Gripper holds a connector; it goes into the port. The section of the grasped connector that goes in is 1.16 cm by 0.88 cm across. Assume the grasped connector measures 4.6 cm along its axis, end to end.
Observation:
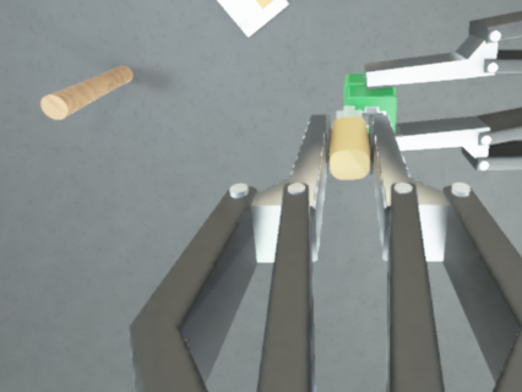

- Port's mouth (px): [371, 119]
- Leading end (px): [349, 116]
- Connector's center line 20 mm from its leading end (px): [349, 134]
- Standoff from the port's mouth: 2.1 mm
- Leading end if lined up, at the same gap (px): [371, 120]
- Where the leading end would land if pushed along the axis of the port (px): [349, 115]

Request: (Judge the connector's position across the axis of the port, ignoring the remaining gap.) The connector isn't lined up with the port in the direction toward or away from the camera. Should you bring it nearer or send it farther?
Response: Farther

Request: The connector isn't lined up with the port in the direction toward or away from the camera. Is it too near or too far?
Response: Too near
